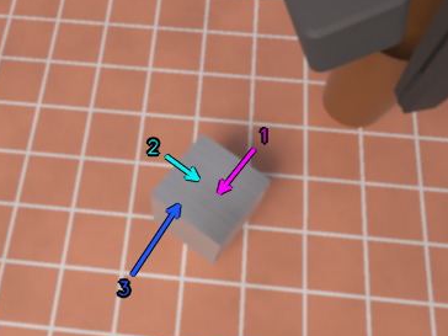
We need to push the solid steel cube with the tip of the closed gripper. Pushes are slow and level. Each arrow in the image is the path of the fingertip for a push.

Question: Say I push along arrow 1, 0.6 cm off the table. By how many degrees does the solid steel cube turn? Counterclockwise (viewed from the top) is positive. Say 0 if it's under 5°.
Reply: 0
